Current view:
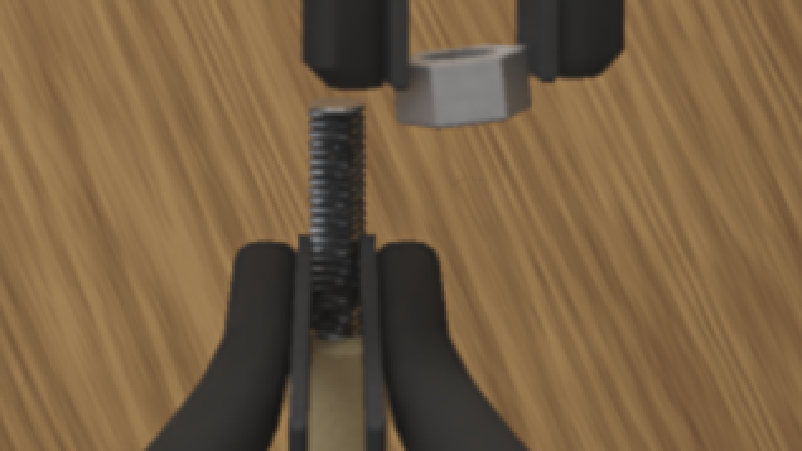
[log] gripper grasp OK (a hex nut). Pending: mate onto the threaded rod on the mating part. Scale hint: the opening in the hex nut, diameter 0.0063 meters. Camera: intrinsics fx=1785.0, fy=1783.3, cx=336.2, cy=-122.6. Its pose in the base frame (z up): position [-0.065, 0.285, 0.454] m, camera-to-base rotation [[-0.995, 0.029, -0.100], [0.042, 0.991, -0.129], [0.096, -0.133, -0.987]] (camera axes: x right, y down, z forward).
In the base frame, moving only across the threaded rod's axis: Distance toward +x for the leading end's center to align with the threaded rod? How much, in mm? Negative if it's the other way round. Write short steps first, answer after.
Move to the right ≈ -11.5 mm, along [-0.99, 0.04, 0.13]
Move further from the camera ≈ 30.5 mm, along [-0.13, -0.21, -0.97]
x: -11.5 × -0.99 + 30.5 × -0.13 = 7.4 mm
=> 7.4
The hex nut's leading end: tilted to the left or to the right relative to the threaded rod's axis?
right
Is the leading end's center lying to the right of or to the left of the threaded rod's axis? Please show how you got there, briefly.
Leading end at [465, 117], threaded rod at [336, 103]
Gap along the axis ≈ 5.5 mm
Pushed straight on, it lands at [465, 183]
Its miss has a component of 127.5 px to the right
Scale that way ≈ 11.12 px/mm
Offset = 127.5 / 11.12 = 11.5 mm
=> right
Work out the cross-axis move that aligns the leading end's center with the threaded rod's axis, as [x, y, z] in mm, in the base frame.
[7.3, -7.0, -31.0]
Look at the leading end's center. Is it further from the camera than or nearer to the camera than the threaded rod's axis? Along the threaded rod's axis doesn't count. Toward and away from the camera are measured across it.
nearer
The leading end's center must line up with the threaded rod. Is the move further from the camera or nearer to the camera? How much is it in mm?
30.5 mm further
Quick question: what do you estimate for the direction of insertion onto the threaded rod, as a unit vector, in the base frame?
[0.01, 0.98, -0.22]
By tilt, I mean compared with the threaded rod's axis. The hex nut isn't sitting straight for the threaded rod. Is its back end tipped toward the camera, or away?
Away
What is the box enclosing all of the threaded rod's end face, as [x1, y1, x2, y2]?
[307, 96, 365, 109]
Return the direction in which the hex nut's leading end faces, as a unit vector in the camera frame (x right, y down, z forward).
[0.11, 0.99, 0.02]
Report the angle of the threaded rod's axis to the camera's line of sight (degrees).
78
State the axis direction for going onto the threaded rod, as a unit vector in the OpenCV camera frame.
[0.01, 1.00, 0.09]
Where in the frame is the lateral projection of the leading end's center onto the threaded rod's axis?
[335, 48]
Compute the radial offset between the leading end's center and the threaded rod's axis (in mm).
32.6
